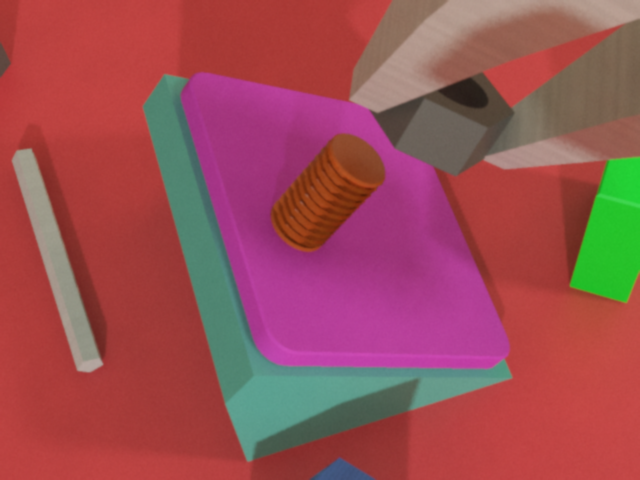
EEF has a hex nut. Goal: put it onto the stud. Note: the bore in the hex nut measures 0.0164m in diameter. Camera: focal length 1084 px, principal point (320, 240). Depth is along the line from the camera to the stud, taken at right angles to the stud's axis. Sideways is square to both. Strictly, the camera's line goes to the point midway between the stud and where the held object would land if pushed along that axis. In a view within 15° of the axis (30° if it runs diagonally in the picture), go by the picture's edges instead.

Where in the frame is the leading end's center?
(425, 133)
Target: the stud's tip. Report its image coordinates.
(359, 158)
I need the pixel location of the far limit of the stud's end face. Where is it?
(371, 145)
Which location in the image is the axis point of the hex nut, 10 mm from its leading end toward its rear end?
(447, 97)
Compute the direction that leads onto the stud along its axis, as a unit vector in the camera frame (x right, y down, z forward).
[-0.54, 0.57, 0.62]
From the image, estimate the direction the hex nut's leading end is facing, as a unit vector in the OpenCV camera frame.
[-0.42, 0.72, 0.55]
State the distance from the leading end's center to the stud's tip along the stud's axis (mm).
14.4 mm
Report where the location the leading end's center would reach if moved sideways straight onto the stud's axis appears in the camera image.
(396, 117)
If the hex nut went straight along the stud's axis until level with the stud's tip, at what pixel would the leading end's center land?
(387, 172)
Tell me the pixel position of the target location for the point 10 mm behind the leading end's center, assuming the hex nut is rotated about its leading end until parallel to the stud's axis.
(452, 104)
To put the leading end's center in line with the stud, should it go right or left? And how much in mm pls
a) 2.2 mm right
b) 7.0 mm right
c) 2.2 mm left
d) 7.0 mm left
d
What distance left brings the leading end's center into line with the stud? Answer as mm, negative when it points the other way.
7.0
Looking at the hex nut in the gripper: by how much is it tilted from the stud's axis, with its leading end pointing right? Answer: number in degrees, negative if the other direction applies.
11
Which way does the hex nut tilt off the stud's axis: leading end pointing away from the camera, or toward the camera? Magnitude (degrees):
Toward, 5°
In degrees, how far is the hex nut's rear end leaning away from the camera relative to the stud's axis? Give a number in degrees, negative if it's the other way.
5
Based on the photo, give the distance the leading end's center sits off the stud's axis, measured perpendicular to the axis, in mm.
7.8 mm
